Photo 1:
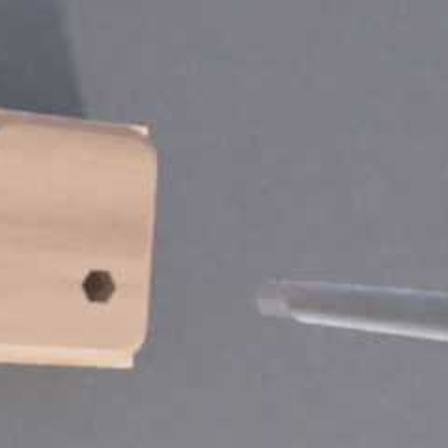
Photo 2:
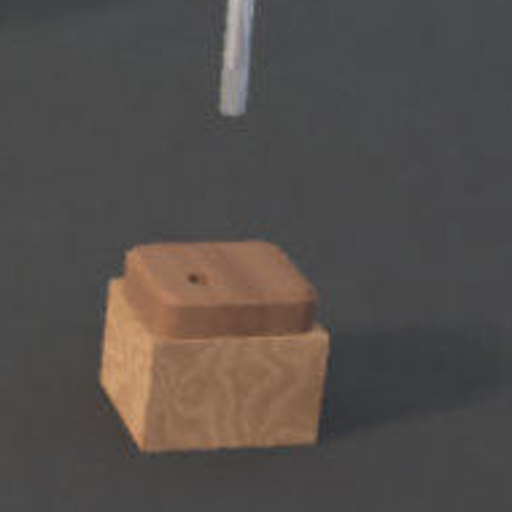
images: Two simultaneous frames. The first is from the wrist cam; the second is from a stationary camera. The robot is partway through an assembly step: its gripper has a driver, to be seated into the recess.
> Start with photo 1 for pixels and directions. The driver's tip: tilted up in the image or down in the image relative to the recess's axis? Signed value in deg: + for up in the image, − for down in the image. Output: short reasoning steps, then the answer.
Tip at [269, 297]
30 mm back along its center line: [386, 310]
If it were straight, that would be at [391, 303]
The difference has a component of 7.0 px down in the image
At about 8.71 px/mm, that's 7.0 / 8.71 = 0.8 mm
Its rear end leans asin(0.8 / 30) = 2° that way, so its tip points up in the image
Answer: 2
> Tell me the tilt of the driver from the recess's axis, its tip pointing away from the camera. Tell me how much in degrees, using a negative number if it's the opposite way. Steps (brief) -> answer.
Tip at [269, 297]
30 mm back along its center line: [386, 310]
If it were straight, that would be at [391, 303]
The difference has a component of 3.9 px closer to the camera
At about 7.41 px/mm, that's 3.9 / 7.41 = 0.5 mm
Its rear end leans asin(0.5 / 30) = 1° that way, so its tip points farther from the camera
Answer: 1
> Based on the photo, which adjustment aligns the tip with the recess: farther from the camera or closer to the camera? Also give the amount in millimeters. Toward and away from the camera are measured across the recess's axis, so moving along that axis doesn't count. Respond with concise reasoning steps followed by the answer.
Photo 1: tip at [269, 297], recess at [98, 286]
Photo 2: tip at [232, 112], recess at [200, 279]
Let g be the gap along the axis, d the offset away from photo 1's camera, and s the offset downward in photo 1
s ≈ 0.6 mm
In photo 1 it looks 22.5 mm out along the axis: 0.36 g + 0.93 d = 22.5
In photo 2 it looks 34.0 mm out along the axis: 0.91 g - 0.38 d - 0.16 s = 34.0
Solving: g = 41.0 mm, d = 8.3 mm
Answer: closer, 8.3 mm
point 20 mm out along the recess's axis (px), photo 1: [150, 288]
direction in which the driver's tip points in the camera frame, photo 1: [-0.44, -0.07, 0.90]
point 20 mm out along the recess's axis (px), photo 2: [209, 192]
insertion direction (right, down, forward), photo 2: [-0.06, 0.95, 0.31]
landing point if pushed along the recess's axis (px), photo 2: [211, 296]
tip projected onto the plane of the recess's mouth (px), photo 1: [148, 292]
